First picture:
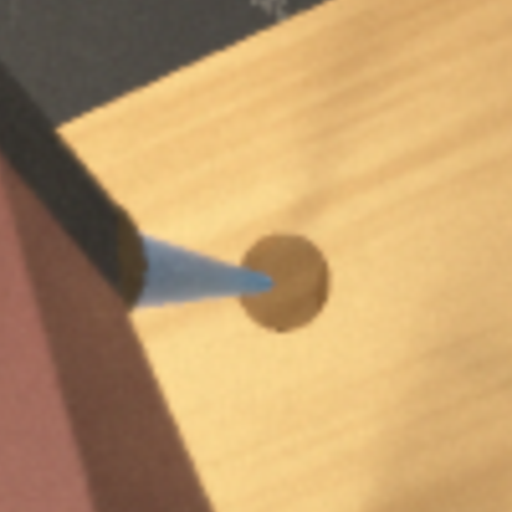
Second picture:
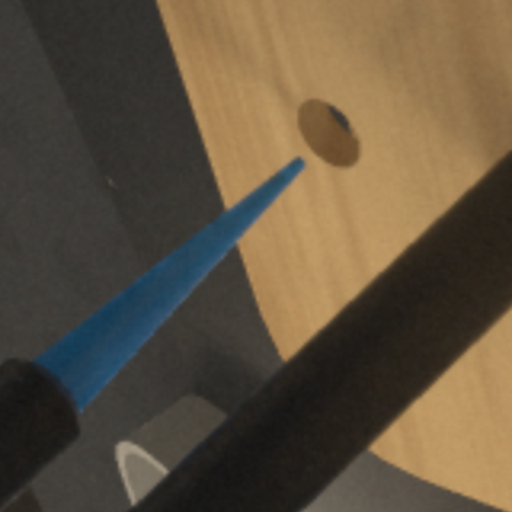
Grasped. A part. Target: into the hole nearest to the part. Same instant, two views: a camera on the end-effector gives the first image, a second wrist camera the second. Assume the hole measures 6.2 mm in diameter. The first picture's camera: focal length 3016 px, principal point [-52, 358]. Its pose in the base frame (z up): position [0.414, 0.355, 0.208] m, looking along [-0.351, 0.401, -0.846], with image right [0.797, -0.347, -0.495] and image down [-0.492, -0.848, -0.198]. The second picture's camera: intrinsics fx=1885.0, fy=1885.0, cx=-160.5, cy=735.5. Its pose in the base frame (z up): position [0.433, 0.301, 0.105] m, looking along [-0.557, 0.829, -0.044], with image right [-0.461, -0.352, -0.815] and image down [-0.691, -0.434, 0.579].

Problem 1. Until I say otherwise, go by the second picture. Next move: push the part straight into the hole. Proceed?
Yes. It's lined up and straight, so push it straight in.
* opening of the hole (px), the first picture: [283, 282]
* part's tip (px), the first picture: [264, 283]
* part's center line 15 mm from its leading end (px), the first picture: [172, 274]
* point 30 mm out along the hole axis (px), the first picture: [90, 262]
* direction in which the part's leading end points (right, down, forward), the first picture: [0.44, 0.01, 0.90]
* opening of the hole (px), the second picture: [328, 134]
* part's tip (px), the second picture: [300, 162]
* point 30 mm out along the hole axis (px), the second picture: [55, 384]
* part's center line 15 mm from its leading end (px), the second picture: [165, 286]
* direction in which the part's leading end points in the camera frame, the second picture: [0.71, -0.67, 0.19]
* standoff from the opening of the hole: 3.5 mm
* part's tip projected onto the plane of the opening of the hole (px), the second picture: [330, 134]
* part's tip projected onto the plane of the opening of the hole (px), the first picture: [284, 285]
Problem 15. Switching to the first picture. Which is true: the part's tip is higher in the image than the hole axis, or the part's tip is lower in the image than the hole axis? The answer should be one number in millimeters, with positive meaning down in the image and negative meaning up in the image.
0.2
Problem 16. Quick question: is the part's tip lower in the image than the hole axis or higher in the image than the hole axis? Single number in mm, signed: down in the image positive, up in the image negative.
0.2
